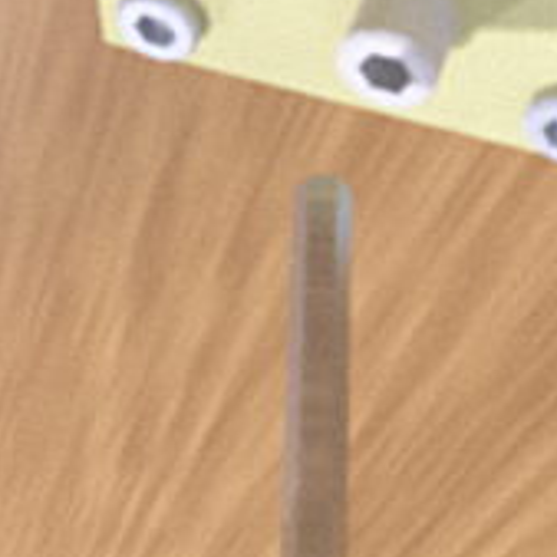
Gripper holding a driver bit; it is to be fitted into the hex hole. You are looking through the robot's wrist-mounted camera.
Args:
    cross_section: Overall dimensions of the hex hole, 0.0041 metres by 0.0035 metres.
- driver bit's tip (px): (323, 189)
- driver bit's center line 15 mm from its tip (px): (318, 380)
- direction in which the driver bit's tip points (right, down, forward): [0.01, -0.84, 0.54]
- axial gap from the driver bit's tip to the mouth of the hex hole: 10.5 mm
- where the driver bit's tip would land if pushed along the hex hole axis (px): (372, 70)
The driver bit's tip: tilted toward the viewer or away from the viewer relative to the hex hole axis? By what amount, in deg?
7° away
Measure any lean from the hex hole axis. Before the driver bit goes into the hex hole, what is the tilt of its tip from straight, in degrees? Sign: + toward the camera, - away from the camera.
-7°
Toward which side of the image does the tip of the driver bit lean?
Left
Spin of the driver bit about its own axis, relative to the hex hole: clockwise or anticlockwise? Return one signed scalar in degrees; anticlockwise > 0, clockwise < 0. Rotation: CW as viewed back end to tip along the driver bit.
1
